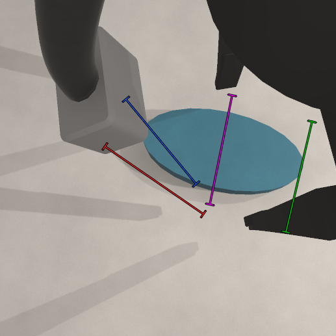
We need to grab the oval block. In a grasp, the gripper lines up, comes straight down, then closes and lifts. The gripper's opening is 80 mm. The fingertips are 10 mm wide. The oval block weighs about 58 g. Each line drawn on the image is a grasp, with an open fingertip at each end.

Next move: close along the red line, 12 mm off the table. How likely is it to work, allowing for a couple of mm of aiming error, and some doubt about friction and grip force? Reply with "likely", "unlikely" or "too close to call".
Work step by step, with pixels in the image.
Open fingertips: [104, 146] and [203, 214]
Way in: clear.
Between the pads: nothing. They close 6 mm to the side of it.
Answer: unlikely
